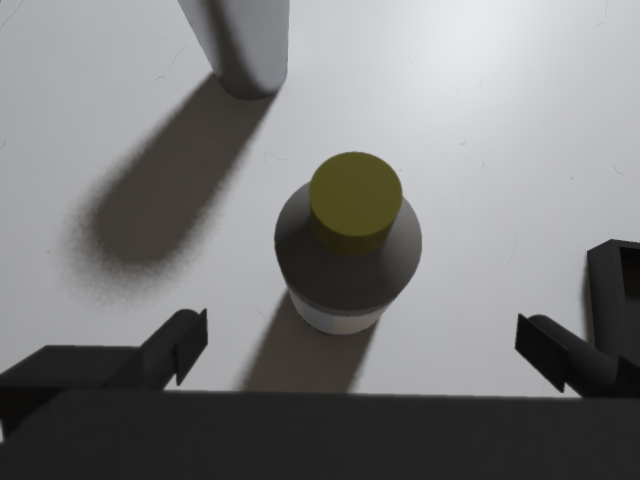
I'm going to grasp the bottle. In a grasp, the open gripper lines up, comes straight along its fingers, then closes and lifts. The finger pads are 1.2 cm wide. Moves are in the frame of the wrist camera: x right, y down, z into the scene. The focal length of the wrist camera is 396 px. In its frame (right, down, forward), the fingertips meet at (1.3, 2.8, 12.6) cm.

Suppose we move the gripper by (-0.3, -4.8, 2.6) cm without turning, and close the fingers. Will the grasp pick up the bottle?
Yes
